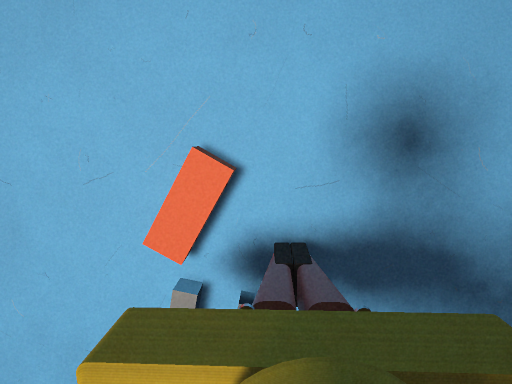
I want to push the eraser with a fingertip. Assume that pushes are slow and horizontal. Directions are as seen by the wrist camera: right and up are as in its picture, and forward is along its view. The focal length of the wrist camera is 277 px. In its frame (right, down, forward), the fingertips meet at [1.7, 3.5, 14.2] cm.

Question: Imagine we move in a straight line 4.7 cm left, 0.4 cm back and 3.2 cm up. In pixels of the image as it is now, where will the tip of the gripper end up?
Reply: [195, 198]

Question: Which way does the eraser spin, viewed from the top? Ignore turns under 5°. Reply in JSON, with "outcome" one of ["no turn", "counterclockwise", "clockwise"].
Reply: {"outcome": "counterclockwise"}

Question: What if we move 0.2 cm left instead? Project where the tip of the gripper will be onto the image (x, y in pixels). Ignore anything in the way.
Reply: [286, 261]

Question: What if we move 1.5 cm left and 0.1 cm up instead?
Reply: [261, 259]
